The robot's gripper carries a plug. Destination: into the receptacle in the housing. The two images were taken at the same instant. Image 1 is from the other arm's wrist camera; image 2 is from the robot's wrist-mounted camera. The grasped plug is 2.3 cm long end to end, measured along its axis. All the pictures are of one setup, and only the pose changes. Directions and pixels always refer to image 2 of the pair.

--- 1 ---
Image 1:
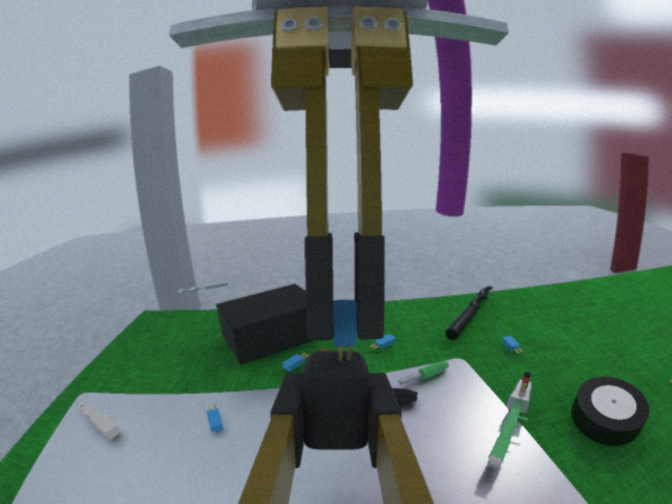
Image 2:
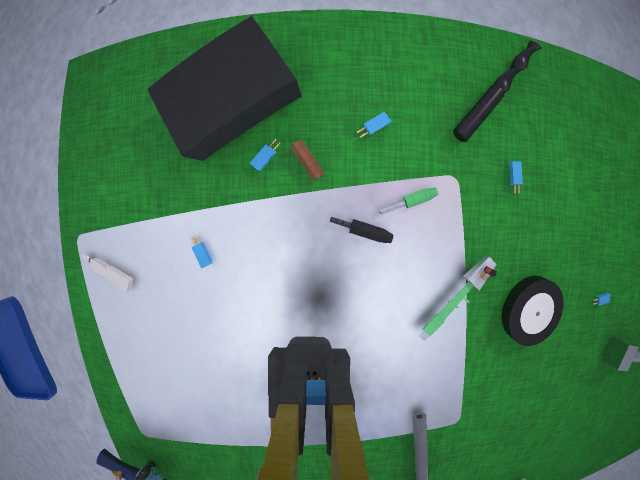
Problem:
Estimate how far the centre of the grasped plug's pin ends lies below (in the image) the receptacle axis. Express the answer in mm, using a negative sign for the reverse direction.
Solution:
2.5
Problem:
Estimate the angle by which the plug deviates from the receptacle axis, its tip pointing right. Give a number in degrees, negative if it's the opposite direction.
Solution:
1
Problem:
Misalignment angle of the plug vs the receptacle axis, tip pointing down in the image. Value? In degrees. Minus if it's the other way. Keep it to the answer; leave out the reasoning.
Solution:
-9
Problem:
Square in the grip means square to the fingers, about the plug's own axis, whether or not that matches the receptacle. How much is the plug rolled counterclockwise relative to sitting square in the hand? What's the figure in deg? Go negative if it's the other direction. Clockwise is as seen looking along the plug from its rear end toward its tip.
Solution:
0
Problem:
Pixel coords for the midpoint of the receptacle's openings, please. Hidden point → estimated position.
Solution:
[310, 373]
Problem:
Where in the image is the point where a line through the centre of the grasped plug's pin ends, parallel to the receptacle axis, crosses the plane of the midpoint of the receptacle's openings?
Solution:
[316, 378]
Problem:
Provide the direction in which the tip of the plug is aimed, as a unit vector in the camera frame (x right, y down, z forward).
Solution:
[-0.01, 0.03, 1.00]

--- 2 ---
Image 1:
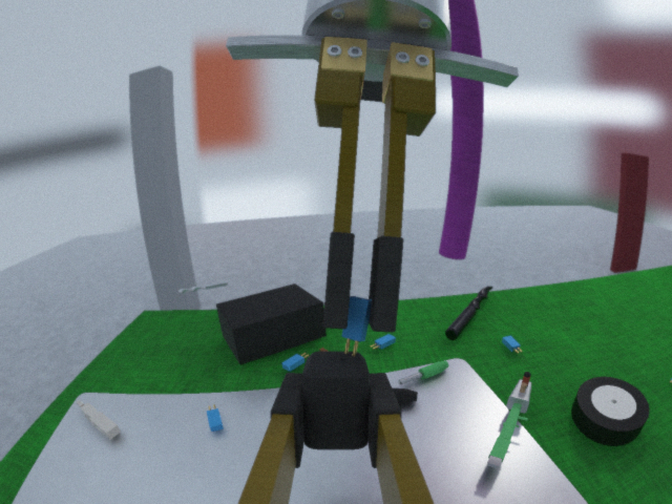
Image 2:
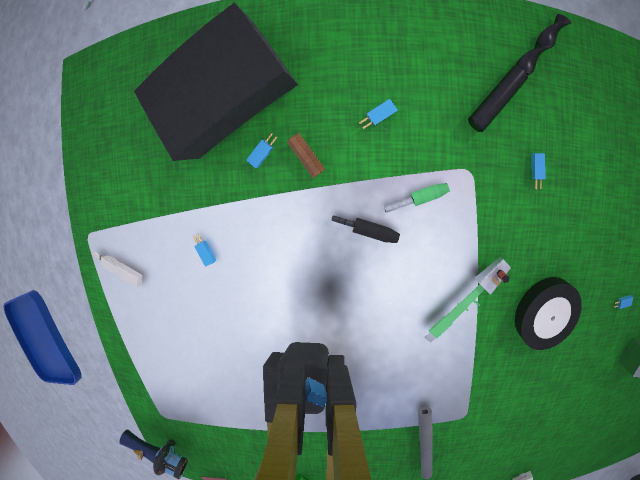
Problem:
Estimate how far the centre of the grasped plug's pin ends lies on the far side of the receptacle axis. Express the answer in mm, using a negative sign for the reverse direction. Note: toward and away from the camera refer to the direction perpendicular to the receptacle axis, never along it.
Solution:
-5.3
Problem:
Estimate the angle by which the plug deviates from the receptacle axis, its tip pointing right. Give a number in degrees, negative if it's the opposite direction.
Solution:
-11
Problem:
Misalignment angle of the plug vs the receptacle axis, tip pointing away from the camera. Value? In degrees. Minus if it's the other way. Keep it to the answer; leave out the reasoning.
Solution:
3
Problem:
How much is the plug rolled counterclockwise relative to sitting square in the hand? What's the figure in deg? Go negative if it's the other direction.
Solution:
-29
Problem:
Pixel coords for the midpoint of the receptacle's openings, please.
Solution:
[302, 386]
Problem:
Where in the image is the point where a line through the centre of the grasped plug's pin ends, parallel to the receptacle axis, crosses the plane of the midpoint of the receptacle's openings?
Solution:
[311, 379]
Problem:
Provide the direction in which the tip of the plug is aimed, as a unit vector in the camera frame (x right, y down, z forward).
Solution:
[-0.12, 0.06, 0.99]

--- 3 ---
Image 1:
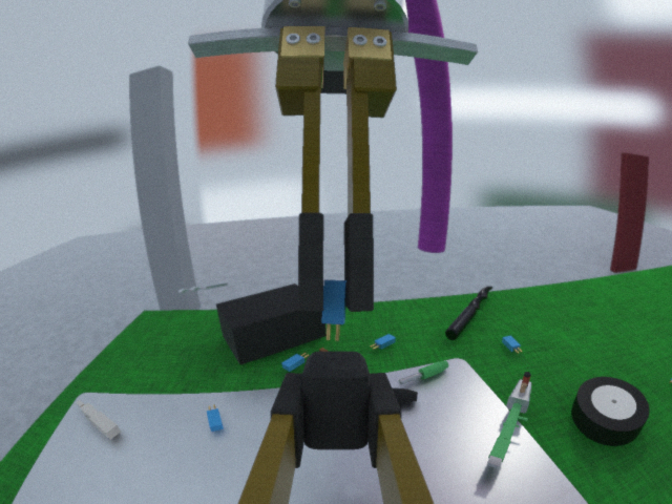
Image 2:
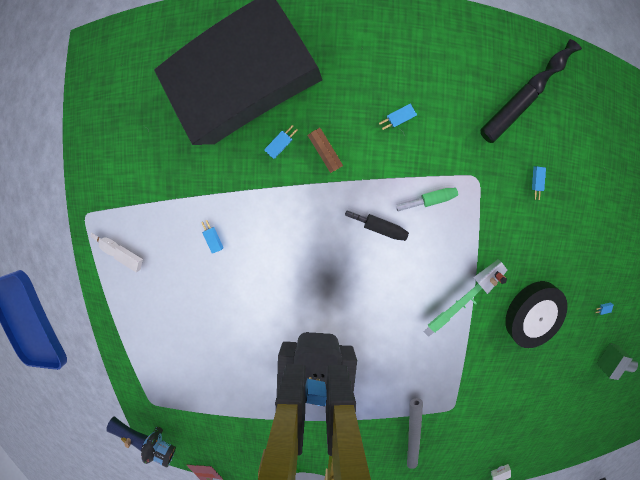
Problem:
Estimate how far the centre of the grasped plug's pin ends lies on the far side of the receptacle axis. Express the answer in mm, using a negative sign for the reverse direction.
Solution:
-1.4
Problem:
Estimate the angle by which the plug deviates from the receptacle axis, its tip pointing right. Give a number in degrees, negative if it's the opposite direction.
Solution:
-3
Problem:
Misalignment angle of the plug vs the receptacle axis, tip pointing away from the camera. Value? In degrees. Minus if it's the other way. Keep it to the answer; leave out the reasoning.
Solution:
0
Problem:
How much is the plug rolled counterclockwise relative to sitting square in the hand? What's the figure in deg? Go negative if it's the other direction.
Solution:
-13
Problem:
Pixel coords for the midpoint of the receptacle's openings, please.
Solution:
[318, 375]
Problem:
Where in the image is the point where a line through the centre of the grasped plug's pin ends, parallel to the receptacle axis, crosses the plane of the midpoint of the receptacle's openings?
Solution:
[314, 373]
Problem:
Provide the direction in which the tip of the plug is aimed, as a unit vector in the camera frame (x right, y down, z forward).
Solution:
[-0.06, 0.04, 1.00]

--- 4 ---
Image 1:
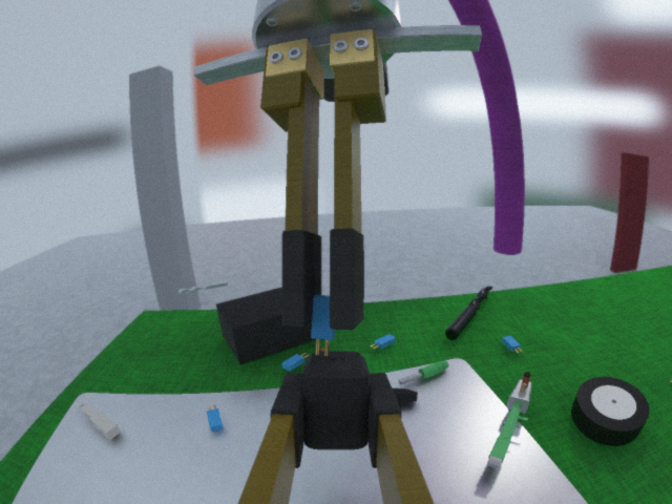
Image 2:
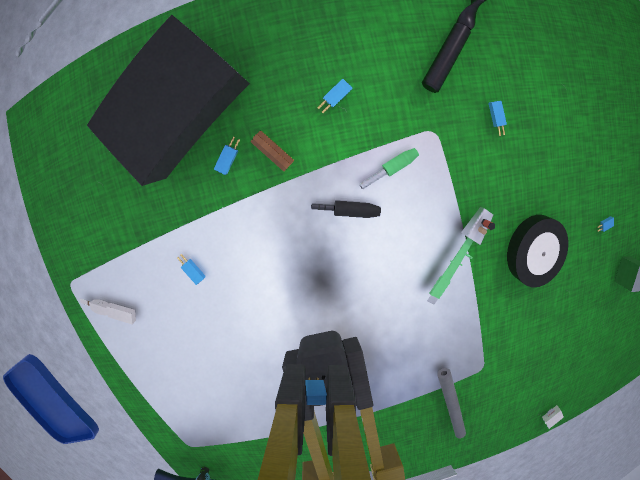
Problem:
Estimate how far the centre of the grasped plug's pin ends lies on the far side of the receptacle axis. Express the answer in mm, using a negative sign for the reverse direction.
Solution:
0.4
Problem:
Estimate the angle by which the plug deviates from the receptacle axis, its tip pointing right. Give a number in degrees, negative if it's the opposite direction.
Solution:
-4
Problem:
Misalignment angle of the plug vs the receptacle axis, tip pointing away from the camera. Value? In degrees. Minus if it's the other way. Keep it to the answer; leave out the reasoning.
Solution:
0
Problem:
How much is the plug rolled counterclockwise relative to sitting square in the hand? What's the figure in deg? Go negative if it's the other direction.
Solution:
0
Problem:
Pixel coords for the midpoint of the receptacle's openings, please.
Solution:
[326, 376]
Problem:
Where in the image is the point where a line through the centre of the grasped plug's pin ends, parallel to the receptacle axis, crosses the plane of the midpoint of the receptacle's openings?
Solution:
[313, 377]
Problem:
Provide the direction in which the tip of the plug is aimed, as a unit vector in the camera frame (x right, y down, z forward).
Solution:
[-0.08, 0.04, 1.00]

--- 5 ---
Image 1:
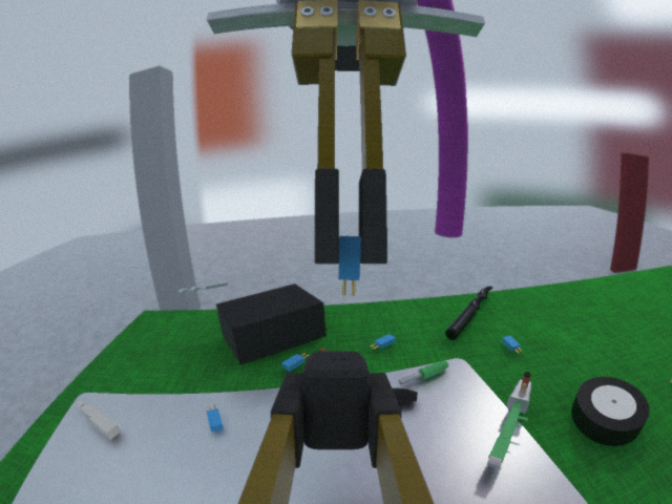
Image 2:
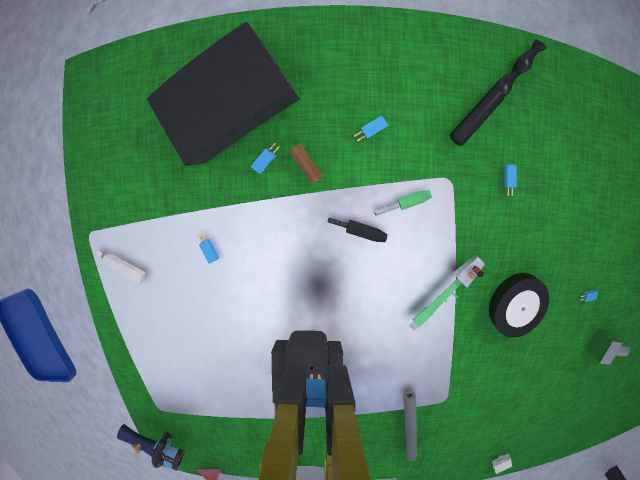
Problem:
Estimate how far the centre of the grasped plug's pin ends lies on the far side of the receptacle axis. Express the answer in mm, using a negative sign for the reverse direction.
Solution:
-5.2
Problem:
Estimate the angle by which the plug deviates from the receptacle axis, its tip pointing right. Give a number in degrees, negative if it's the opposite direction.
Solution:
-2
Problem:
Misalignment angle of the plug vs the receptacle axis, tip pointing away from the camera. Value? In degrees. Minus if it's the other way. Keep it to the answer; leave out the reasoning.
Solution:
-9
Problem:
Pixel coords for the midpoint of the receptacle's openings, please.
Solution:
[308, 368]
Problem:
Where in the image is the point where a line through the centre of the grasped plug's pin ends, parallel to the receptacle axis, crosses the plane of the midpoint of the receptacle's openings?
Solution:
[315, 359]
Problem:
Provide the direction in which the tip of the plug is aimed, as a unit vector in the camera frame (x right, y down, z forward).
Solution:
[-0.02, -0.11, 0.99]

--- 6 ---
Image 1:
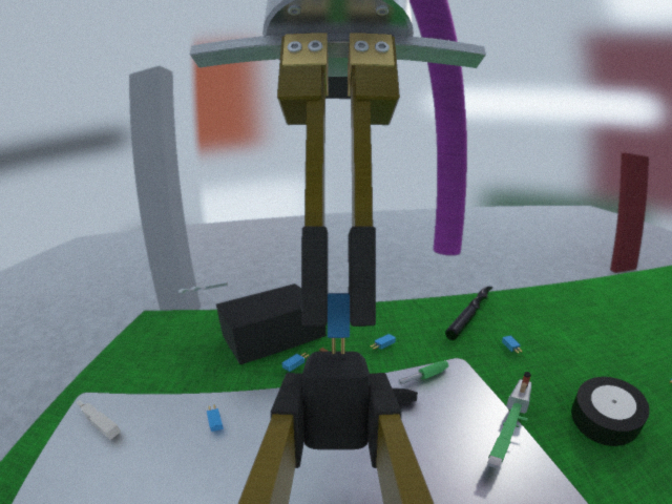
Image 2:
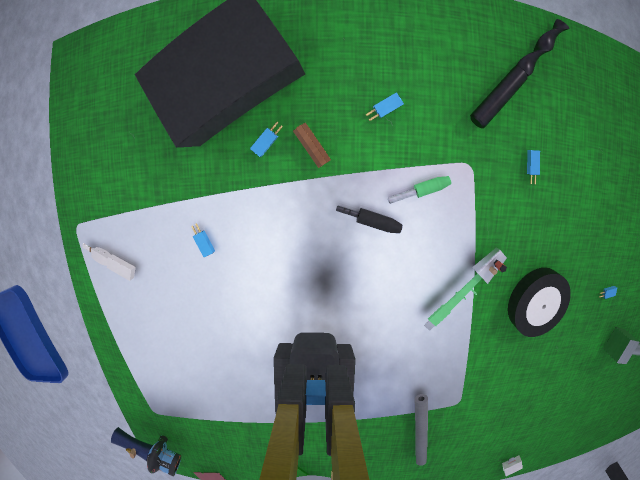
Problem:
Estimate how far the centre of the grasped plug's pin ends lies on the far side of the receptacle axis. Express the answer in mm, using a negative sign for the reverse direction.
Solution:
0.0
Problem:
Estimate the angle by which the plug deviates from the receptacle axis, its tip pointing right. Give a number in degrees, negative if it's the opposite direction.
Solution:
0
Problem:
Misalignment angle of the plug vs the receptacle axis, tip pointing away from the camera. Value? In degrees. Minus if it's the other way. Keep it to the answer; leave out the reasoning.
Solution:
0
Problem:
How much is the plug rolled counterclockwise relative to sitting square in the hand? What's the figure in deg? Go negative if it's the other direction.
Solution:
0
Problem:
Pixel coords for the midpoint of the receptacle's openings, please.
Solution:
[316, 376]
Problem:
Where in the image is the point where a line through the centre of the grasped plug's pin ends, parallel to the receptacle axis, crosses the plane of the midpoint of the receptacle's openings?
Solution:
[316, 376]
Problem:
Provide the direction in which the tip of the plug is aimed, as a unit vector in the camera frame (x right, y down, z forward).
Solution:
[-0.01, 0.03, 1.00]
